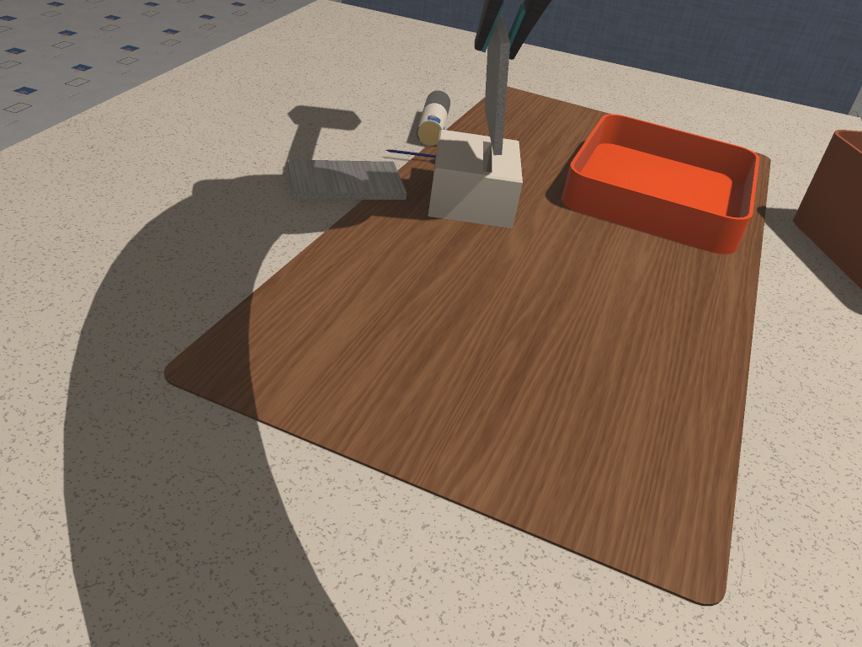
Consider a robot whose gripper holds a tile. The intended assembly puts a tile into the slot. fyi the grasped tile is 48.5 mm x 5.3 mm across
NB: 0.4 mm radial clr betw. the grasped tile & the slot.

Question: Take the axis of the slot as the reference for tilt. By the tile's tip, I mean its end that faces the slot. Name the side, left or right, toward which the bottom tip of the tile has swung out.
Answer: right
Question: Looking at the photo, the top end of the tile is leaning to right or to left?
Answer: left
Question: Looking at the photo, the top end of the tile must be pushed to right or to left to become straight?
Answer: right
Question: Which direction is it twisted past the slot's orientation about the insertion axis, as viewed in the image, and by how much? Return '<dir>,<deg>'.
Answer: counterclockwise,8
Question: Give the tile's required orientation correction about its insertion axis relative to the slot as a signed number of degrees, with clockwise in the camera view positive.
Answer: 8°
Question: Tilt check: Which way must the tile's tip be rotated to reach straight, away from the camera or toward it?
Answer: The tip must be rotated 15° toward the camera.
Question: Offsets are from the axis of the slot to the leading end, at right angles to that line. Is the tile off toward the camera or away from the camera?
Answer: toward the camera
